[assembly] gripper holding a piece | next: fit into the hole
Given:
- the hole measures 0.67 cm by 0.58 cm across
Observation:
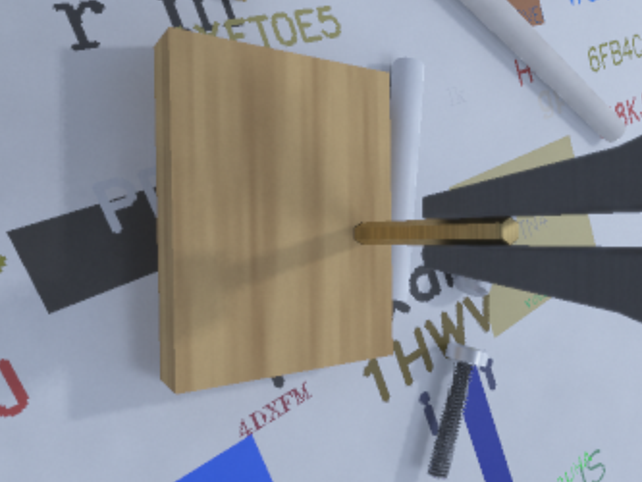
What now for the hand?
It's lined up and straight, so guide it straight in.
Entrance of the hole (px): (362, 233)
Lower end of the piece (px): (362, 233)
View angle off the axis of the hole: 30.0 deg
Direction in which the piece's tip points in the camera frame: [-0.63, 0.00, 0.77]
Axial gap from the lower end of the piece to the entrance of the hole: 0 mm
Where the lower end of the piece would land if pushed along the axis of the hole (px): (362, 233)
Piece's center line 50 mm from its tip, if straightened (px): (478, 232)
